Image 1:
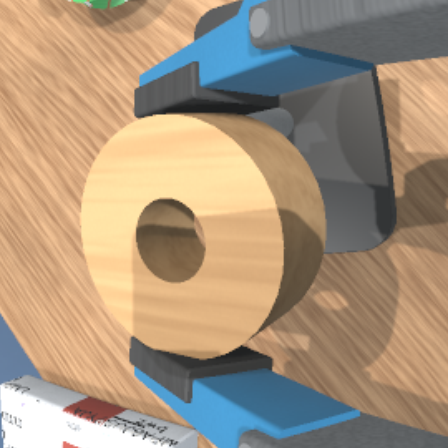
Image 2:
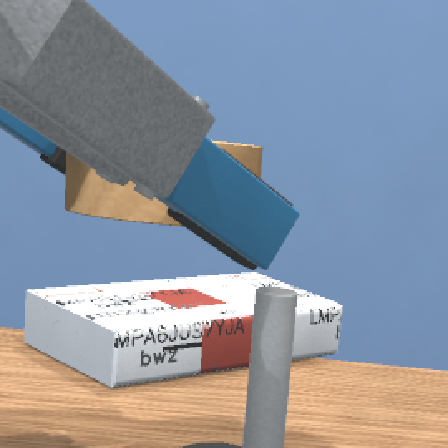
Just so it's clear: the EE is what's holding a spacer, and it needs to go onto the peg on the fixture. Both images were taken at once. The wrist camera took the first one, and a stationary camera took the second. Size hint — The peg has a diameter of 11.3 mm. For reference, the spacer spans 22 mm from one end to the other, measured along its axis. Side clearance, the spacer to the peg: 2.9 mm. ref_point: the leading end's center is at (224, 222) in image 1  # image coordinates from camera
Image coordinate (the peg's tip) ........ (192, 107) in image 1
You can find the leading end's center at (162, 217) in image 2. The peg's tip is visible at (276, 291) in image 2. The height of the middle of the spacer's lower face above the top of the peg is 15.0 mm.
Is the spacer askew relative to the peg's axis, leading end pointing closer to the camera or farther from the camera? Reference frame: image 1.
closer

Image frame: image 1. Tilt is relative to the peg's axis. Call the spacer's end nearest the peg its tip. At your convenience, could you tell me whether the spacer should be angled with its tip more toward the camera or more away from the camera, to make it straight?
Away

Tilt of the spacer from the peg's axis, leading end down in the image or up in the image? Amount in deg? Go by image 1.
5.4° up
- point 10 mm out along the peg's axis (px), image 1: (172, 103)
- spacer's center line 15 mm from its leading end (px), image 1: (187, 234)
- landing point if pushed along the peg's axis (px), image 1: (251, 217)

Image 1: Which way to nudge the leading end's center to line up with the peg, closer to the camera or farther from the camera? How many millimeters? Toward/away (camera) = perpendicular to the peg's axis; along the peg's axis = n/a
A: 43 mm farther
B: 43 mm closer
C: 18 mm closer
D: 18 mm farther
D

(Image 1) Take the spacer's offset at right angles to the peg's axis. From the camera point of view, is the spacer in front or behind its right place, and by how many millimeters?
In front, 18 mm
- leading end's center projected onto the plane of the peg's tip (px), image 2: (159, 271)
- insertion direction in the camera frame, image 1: [0.66, -0.05, 0.75]
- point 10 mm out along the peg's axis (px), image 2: (279, 255)
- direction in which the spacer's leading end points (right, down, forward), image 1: [0.70, -0.14, 0.70]

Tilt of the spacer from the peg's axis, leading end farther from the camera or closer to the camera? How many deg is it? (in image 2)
6.3° closer

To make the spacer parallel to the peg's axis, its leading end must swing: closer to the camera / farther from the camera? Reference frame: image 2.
farther
